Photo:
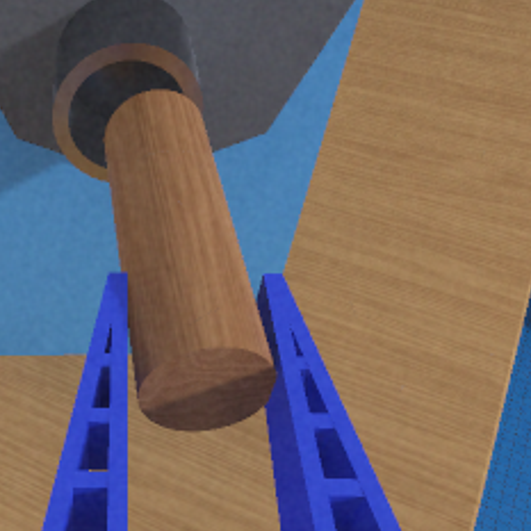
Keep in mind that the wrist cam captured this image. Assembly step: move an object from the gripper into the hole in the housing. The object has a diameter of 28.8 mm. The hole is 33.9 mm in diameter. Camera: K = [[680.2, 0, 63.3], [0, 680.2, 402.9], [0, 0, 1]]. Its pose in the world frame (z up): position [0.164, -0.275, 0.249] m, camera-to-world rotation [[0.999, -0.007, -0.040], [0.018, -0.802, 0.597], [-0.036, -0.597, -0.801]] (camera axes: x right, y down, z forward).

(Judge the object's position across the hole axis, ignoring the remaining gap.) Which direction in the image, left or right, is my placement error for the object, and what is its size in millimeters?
Right, 7.0 mm

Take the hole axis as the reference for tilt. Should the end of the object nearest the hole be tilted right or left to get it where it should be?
right

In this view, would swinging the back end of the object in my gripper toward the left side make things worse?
No

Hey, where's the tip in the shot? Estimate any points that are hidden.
[153, 137]

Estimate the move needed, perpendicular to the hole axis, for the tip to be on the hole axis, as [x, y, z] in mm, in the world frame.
[-7.8, 0.0, 5.2]

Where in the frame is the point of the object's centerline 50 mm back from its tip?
[177, 252]

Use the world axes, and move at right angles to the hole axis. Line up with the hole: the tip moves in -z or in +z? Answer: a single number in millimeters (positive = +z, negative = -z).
5.2

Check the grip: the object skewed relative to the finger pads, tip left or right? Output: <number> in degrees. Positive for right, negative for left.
-6

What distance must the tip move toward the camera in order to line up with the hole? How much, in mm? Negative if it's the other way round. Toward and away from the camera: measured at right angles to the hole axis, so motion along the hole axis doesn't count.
6.2

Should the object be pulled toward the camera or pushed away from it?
pulled

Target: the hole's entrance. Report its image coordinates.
[127, 119]

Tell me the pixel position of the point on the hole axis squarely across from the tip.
[127, 121]

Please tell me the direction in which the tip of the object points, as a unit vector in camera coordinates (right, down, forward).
[-0.04, -0.80, 0.60]

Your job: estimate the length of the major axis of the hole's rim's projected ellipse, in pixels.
120 px

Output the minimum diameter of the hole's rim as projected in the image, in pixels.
109 px

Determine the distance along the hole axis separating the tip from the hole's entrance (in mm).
1.0 mm

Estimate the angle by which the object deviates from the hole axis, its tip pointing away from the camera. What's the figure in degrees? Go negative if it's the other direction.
-1

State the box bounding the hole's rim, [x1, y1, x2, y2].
[68, 60, 187, 170]

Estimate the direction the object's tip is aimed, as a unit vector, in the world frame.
[-0.06, 1.00, 0.00]

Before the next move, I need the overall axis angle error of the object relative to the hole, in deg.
3°
